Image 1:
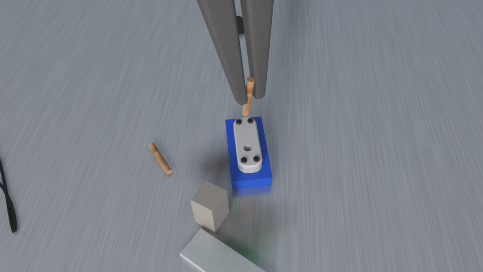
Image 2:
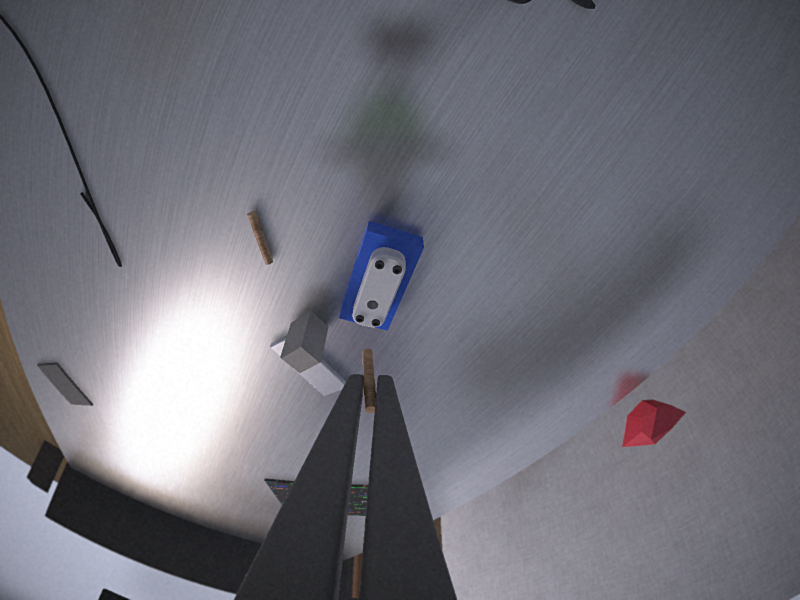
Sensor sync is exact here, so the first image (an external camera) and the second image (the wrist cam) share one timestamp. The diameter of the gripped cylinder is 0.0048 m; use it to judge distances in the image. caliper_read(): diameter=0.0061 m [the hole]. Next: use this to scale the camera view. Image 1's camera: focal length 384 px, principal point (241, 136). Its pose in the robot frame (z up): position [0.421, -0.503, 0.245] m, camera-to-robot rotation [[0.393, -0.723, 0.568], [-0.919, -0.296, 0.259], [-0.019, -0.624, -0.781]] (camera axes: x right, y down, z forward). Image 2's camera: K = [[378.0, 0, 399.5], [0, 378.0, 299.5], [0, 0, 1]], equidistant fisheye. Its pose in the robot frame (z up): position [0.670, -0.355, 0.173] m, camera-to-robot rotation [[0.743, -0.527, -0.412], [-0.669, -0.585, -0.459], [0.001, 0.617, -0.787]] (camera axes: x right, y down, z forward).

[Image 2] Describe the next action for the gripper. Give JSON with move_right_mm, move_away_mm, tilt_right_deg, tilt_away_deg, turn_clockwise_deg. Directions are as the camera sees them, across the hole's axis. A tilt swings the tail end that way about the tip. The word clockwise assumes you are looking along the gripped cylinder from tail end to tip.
{"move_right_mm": 0.5, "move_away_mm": 1.8, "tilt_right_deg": -6, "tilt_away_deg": -2, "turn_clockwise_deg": 0}
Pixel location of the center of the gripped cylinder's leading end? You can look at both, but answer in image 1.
(245, 113)
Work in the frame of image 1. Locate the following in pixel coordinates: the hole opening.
(247, 147)
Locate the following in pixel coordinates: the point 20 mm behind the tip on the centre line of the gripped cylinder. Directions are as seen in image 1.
(249, 92)
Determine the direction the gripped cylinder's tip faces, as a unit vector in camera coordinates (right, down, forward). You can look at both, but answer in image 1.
[-0.09, 0.62, 0.78]
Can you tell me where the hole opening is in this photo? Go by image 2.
(372, 304)
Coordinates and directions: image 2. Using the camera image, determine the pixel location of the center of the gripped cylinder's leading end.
(367, 351)
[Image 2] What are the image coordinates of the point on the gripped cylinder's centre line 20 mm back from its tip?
(369, 387)
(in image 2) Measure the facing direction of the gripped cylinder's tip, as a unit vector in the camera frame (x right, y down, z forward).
[-0.10, -0.65, 0.75]
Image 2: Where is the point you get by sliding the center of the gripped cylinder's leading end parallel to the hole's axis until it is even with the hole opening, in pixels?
(371, 302)
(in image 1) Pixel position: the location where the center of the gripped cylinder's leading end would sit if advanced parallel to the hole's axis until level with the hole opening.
(246, 146)
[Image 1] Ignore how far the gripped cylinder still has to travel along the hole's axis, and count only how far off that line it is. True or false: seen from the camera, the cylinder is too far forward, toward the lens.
False
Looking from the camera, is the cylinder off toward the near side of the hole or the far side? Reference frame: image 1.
Far side
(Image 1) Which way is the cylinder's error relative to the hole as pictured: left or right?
Left
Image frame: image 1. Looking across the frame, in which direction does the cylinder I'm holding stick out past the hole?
To the left.
